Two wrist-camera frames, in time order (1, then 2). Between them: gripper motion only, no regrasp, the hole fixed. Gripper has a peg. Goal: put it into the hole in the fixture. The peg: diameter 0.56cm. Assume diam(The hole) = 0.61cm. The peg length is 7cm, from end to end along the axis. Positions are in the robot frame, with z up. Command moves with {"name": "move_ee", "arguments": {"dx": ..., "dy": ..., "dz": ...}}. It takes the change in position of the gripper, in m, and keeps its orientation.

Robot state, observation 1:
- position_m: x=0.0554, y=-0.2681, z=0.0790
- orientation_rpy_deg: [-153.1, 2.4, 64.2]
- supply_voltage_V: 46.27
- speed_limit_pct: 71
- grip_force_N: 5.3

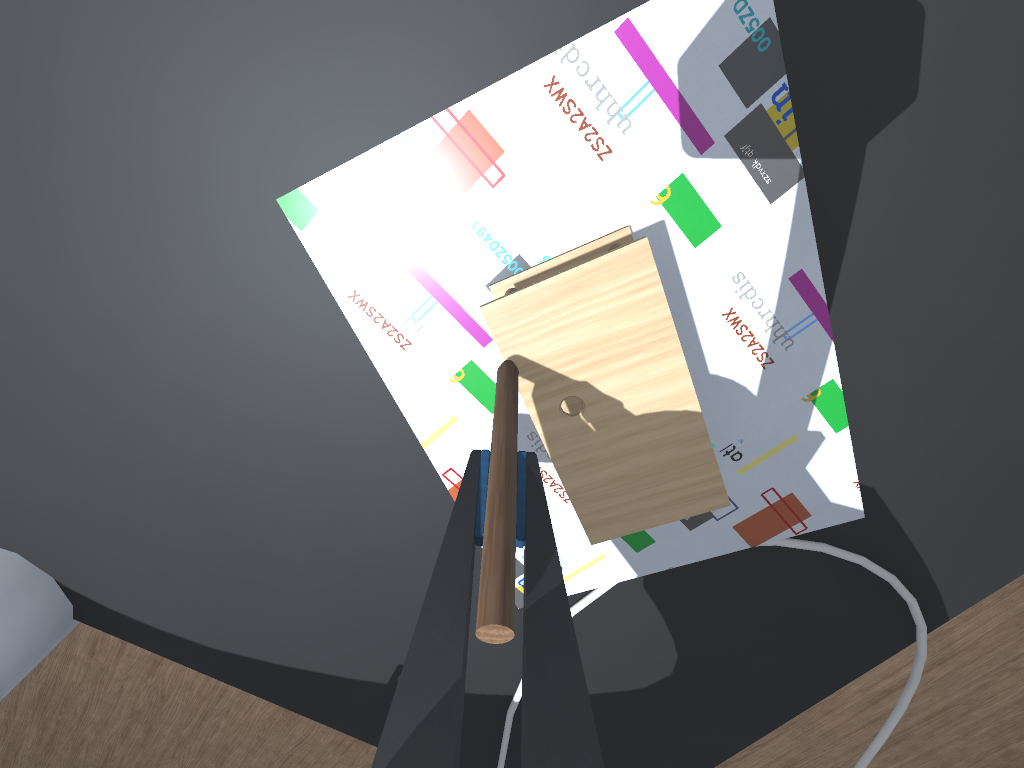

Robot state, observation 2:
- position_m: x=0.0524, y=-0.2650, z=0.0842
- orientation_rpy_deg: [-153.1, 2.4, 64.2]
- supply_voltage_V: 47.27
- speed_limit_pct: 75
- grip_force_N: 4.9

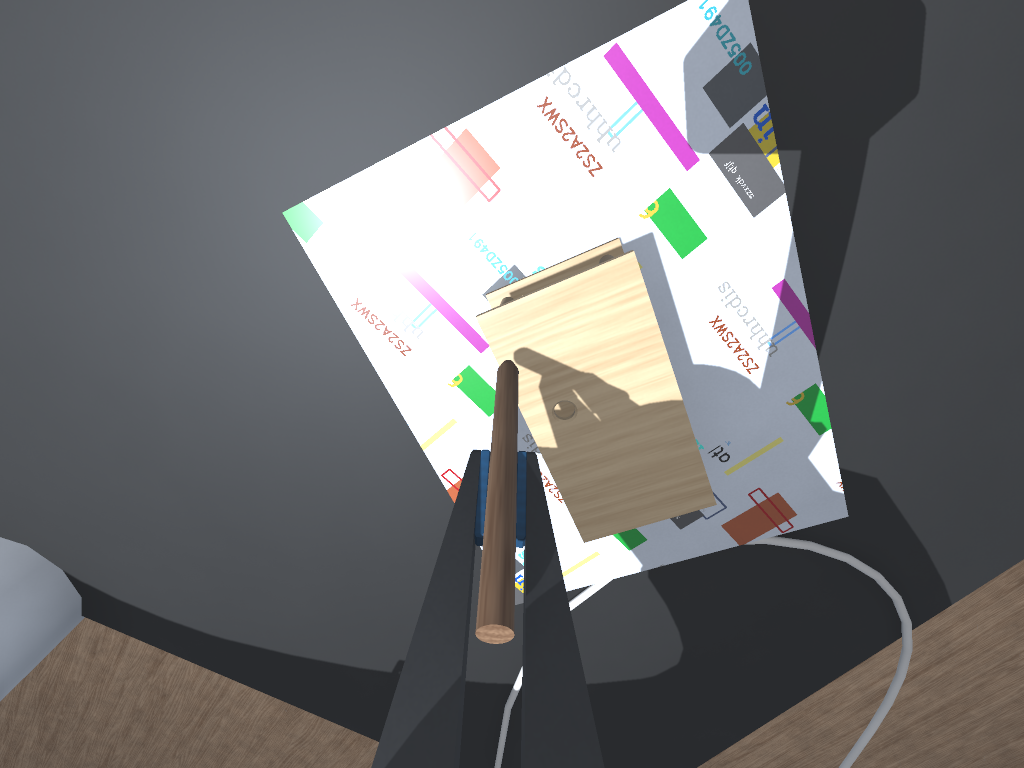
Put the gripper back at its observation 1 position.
{"name": "move_ee", "arguments": {"dx": 0.0030, "dy": -0.0031, "dz": -0.0052}}

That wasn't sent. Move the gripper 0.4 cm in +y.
{"name": "move_ee", "arguments": {"dx": 0.0000, "dy": 0.0040, "dz": 0.0000}}
